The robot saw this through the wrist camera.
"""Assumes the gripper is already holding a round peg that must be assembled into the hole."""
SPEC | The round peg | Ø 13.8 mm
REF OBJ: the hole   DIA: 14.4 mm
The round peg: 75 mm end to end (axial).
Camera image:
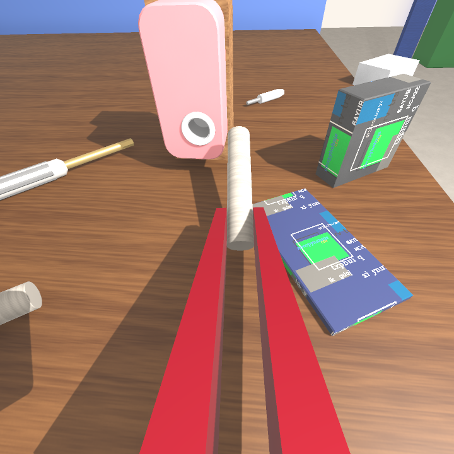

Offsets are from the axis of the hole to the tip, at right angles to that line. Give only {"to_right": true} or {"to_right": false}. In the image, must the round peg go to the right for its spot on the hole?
{"to_right": false}
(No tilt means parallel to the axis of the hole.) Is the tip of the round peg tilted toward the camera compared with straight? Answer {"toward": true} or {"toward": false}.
{"toward": true}
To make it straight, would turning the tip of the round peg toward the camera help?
No
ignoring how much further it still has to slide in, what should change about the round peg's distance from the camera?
make it farther
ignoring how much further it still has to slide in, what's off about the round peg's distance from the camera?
it's too close
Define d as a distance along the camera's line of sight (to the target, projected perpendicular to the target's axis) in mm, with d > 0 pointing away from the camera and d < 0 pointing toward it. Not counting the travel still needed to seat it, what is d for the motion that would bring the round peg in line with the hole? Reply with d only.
8.3
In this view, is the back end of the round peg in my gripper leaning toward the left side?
No
